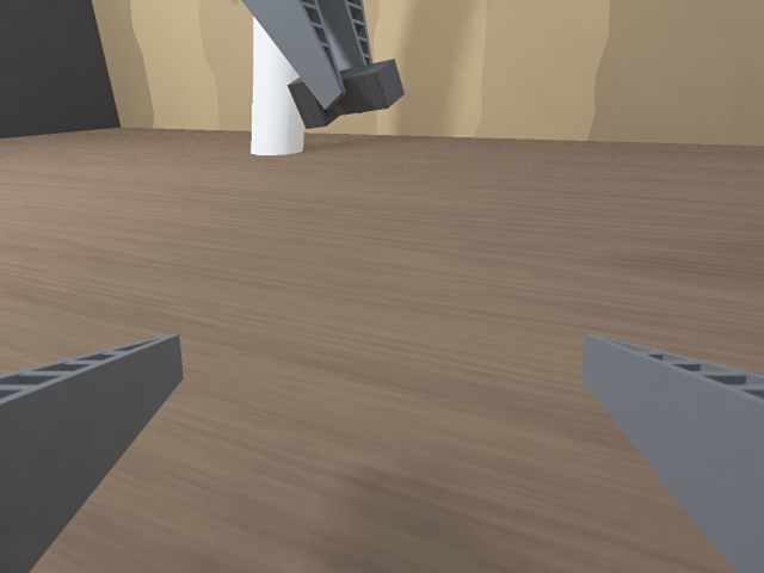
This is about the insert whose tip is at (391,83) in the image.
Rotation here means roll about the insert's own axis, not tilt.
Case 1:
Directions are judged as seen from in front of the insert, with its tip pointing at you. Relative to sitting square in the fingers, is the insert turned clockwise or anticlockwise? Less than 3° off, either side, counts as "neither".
Anticlockwise
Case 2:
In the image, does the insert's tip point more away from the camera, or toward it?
Toward
